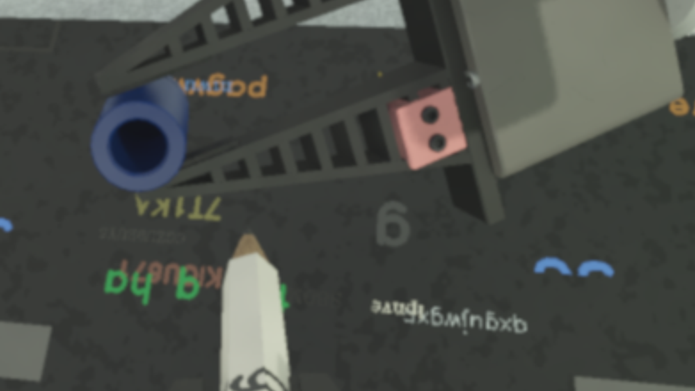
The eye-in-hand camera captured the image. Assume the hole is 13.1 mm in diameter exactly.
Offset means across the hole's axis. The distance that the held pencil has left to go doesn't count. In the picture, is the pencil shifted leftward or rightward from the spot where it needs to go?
It's shifted rightward.
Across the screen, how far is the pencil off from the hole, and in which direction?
26 mm to the right
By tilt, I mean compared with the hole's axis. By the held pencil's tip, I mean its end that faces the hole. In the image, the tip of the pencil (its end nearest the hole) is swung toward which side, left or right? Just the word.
right
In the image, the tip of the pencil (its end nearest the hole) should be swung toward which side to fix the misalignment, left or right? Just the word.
left
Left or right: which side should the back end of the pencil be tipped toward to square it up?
Right
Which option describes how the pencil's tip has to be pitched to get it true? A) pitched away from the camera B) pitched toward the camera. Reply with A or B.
B
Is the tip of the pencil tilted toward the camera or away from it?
away
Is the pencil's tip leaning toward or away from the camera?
It's leaning away from the camera.
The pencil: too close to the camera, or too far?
Too far
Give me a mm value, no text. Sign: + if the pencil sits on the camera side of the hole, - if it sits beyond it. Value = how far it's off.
-14
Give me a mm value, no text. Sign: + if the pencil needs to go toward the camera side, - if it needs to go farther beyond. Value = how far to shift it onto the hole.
14
